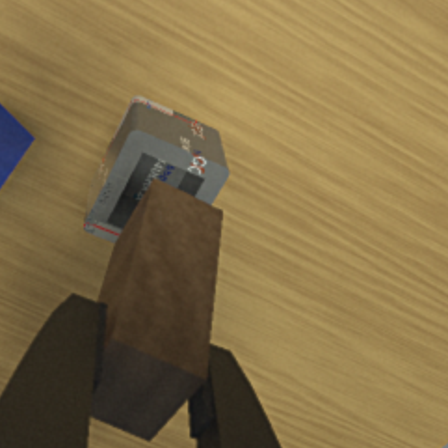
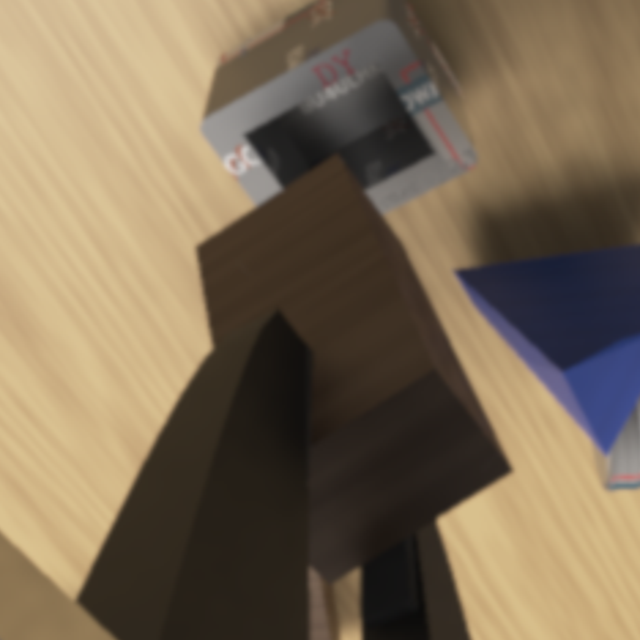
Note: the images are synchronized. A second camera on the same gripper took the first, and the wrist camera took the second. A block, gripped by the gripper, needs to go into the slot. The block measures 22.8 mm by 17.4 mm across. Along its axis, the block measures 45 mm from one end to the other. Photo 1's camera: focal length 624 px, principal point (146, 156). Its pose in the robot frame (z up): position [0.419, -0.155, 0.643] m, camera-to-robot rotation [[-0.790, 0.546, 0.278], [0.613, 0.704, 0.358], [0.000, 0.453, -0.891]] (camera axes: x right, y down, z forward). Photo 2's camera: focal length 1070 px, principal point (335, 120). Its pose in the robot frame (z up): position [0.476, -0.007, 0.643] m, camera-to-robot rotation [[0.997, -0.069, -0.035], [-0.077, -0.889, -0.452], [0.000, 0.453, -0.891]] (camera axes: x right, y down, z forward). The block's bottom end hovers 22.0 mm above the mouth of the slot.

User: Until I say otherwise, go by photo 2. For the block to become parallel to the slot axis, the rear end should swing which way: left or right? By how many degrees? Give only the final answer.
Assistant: left, 12°
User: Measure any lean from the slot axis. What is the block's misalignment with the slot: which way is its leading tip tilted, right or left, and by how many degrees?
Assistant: Left, 12 degrees
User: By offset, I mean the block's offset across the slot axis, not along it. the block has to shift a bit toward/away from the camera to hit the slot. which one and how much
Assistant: toward, 3.8 mm
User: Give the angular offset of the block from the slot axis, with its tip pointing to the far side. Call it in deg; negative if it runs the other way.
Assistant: 1
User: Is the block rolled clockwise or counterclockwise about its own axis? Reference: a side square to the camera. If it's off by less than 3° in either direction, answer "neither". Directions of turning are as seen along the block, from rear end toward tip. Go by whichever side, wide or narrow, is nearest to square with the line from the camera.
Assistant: counterclockwise
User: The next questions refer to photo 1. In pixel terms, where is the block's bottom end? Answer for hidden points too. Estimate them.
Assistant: (167, 227)
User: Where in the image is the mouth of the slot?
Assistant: (154, 201)
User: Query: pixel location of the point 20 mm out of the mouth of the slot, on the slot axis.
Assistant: (155, 244)
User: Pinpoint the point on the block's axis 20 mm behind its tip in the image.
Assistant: (153, 290)
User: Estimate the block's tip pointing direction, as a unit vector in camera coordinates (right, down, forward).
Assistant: [0.16, -0.56, 0.81]
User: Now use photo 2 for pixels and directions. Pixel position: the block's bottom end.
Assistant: (300, 243)
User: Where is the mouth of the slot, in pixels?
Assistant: (340, 144)
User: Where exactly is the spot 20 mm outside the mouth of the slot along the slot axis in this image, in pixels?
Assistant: (340, 213)
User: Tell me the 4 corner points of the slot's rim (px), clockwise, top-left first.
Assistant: (242, 134), (376, 60), (436, 153), (306, 221)
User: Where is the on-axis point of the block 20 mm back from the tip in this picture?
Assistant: (329, 332)
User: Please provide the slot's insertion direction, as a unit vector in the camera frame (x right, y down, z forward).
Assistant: [0.00, -0.45, 0.89]
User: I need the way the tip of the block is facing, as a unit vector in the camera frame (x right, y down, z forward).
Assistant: [-0.21, -0.43, 0.88]
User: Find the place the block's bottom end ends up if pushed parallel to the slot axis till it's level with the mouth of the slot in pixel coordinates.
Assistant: (304, 164)
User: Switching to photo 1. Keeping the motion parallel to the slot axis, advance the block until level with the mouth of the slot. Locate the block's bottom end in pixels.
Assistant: (164, 181)
